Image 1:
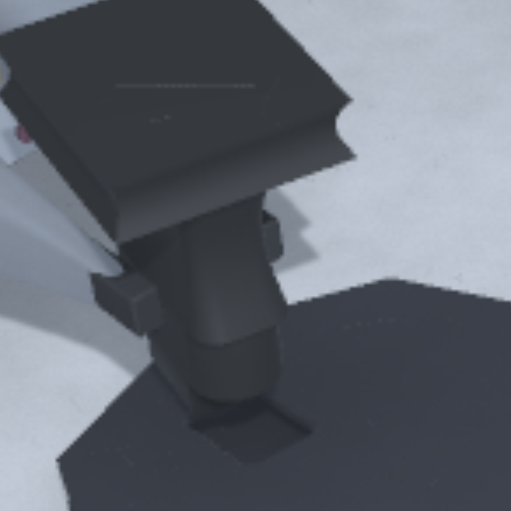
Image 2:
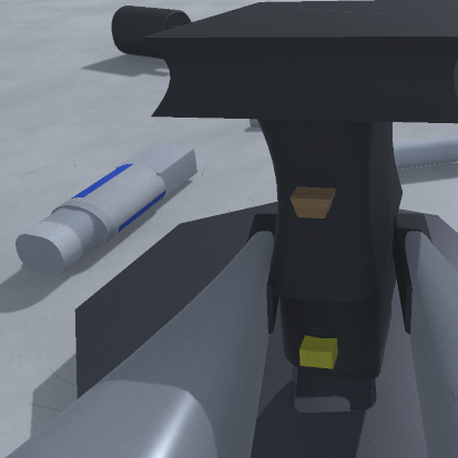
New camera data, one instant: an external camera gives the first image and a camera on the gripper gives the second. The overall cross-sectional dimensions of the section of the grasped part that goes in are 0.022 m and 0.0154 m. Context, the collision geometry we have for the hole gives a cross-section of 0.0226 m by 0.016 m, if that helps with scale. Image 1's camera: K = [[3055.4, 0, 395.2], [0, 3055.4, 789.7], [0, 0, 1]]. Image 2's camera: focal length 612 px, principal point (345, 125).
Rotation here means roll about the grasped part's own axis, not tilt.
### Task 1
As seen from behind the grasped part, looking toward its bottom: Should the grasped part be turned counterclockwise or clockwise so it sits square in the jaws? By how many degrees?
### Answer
Counterclockwise, 11 degrees
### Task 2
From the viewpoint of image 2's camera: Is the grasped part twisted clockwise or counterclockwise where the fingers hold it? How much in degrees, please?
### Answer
Clockwise, 11 degrees
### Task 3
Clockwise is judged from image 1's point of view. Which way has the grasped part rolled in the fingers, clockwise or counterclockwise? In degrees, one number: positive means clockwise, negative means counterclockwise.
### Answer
11
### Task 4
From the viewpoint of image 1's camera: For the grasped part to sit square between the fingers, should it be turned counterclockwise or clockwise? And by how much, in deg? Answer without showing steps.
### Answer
Counterclockwise, 11 degrees
